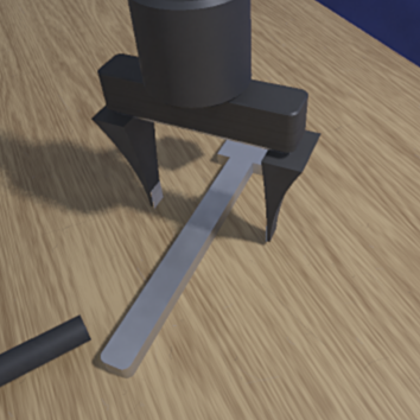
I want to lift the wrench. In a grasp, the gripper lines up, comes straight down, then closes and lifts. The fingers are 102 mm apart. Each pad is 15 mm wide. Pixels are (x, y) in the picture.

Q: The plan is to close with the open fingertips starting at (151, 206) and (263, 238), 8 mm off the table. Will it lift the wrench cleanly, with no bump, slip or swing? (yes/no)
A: yes
